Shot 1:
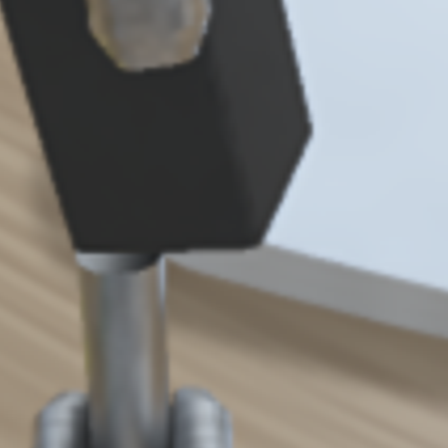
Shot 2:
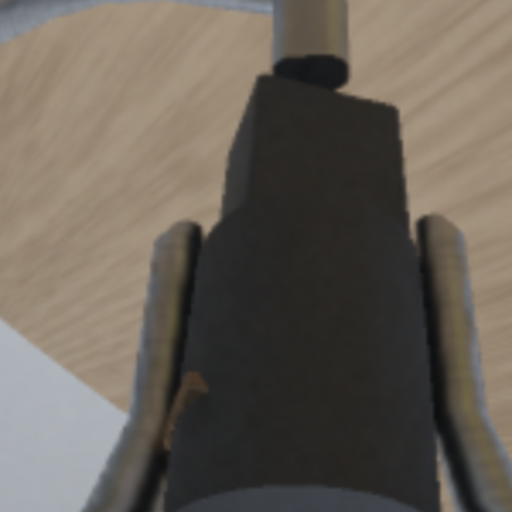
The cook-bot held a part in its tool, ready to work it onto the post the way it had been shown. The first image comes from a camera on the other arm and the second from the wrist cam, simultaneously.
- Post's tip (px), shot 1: (120, 242)
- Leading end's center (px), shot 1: (199, 192)
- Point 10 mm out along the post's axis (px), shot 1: (110, 79)
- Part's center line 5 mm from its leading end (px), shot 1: (178, 113)
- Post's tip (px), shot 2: (310, 74)
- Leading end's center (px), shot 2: (312, 133)
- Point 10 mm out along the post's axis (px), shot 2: (311, 164)
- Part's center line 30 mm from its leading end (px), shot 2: (305, 413)
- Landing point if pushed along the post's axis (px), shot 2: (311, 108)
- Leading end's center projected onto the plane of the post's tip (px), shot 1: (201, 239)
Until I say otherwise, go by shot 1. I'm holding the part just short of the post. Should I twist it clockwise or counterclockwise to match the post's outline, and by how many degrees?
Counterclockwise, 20 degrees.
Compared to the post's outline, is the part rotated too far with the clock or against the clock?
with
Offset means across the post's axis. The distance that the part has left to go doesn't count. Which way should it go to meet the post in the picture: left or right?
Left
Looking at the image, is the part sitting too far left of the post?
No
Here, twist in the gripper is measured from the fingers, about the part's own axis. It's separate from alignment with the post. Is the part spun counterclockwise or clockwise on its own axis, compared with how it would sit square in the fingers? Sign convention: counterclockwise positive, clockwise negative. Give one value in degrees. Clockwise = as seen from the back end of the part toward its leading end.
-20
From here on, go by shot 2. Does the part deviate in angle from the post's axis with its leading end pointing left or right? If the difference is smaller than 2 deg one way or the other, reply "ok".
ok
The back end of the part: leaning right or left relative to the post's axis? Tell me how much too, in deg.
Left, 1 deg
